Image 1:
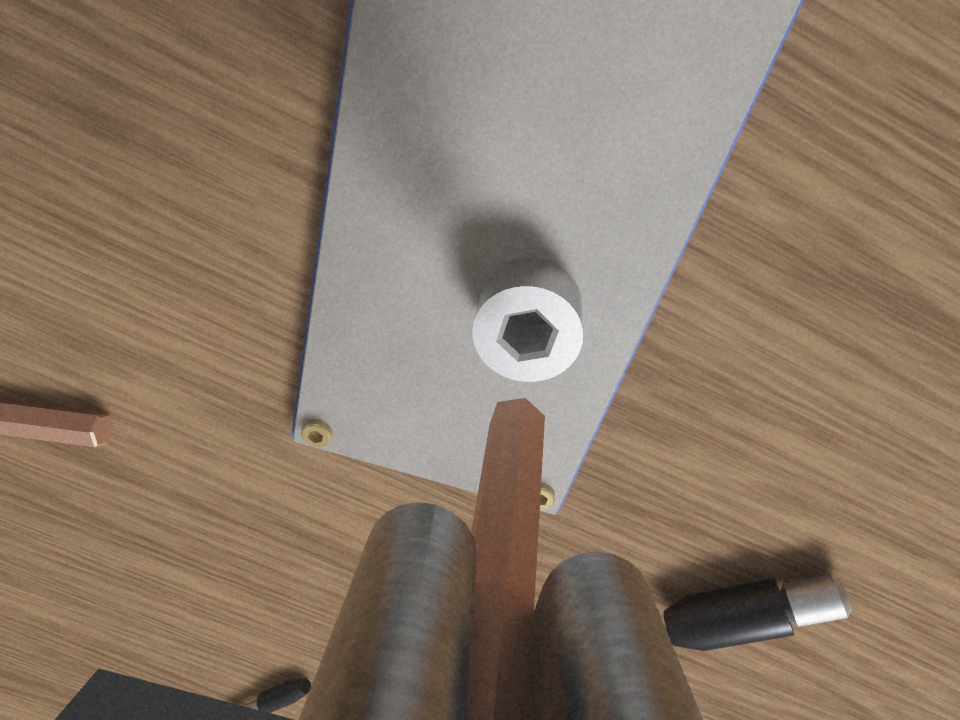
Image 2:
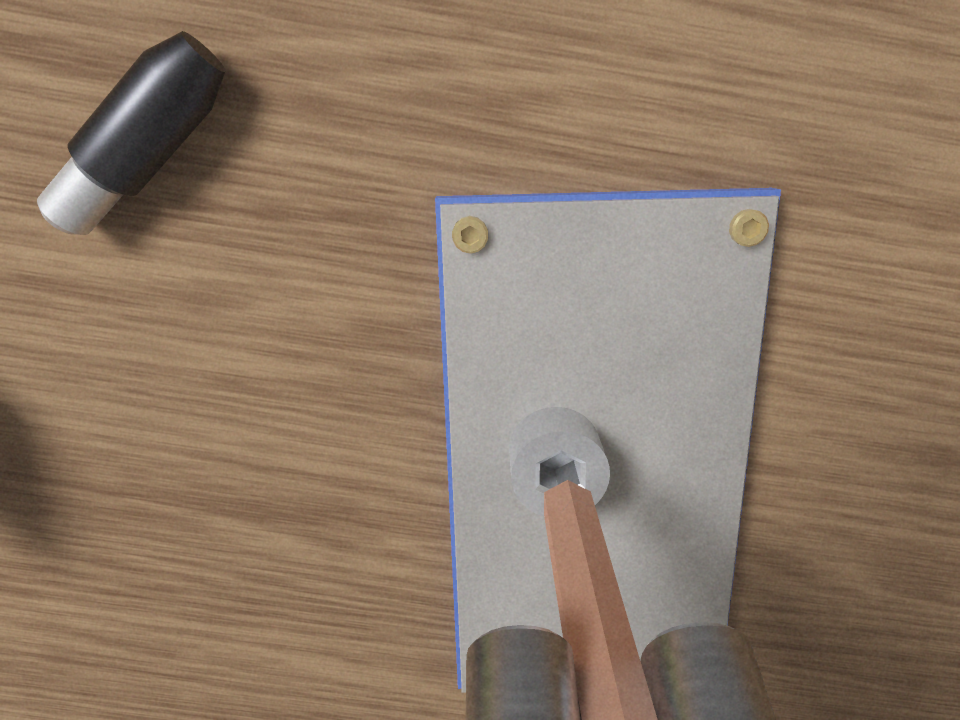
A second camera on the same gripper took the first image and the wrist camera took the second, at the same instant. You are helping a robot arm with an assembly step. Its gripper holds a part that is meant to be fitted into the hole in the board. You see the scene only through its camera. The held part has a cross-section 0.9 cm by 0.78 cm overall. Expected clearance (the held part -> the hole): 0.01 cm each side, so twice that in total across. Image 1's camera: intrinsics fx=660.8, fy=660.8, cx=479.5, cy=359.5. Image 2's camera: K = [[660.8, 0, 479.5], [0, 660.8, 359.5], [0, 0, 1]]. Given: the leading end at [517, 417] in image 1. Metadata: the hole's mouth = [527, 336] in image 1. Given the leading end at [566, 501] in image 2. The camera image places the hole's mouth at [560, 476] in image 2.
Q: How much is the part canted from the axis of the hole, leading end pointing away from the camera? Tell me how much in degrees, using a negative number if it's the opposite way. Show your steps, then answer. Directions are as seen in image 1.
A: If it were straight, the part would be seen about 38° from end-on
It's seen about 38° from end-on
Its back end leans 38 - 38 = 0°
Final answer: 0
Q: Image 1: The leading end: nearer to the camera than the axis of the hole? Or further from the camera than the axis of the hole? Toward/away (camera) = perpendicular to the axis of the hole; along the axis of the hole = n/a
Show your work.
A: Image 1: leading end at [517, 417], hole at [527, 336]
Image 2: leading end at [566, 501], hole at [560, 476]
Let g be the gap along the axis, d the offset away from image 1's camera, and s the offset to the right in image 1
s ≈ -0.1 mm
In image 1 it looks 12.9 mm out along the axis: 0.51 g + 0.86 d = 12.9
In image 2 it looks 4.4 mm out along the axis: 0.5 g - 0.87 d = 4.4
Solving: g = 17.2 mm, d = 4.8 mm
Final answer: Further
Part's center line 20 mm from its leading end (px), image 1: [506, 509]
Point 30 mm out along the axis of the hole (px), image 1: [514, 446]
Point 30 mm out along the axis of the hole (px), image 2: [581, 573]
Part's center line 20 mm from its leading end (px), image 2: [583, 577]
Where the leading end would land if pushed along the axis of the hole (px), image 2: [556, 454]
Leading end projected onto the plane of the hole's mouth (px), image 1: [523, 359]
